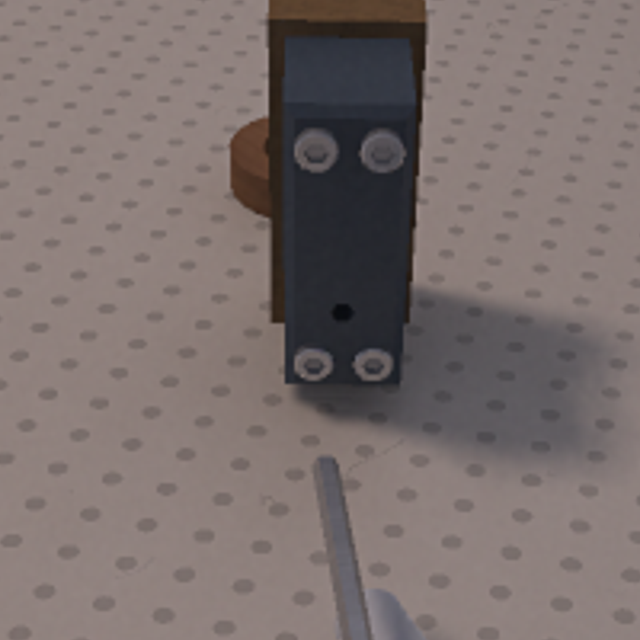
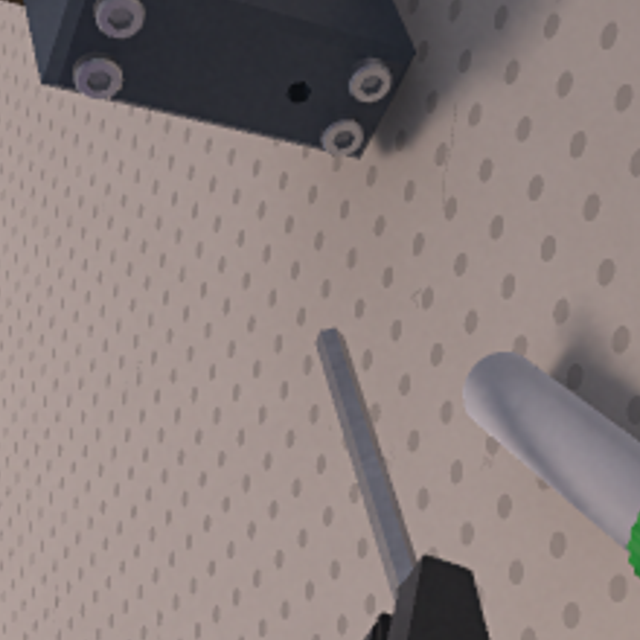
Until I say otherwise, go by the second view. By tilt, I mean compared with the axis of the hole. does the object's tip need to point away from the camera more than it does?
no
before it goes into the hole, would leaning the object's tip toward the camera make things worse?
no
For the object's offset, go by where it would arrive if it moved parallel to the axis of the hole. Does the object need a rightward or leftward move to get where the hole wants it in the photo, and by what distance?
Rightward, 6.3 mm
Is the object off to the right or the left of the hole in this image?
The left
